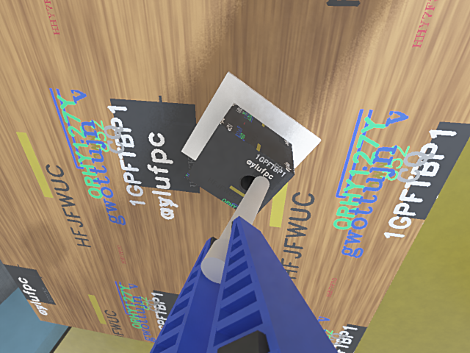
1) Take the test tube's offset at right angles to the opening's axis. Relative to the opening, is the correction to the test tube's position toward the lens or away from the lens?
Away from the lens

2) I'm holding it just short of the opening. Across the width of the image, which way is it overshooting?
To the right.

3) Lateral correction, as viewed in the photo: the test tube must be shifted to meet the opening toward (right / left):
Left

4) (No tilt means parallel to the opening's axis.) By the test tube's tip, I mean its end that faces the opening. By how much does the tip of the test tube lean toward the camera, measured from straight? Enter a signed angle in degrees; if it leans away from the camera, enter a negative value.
-4°

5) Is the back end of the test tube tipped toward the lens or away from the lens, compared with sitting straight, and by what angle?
Toward the lens, 4°

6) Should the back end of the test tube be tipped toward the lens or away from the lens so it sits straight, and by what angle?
Away from the lens, 4°

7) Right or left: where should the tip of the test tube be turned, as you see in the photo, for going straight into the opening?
left

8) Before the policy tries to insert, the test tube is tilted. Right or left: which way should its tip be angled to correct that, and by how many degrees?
Left, 9 degrees
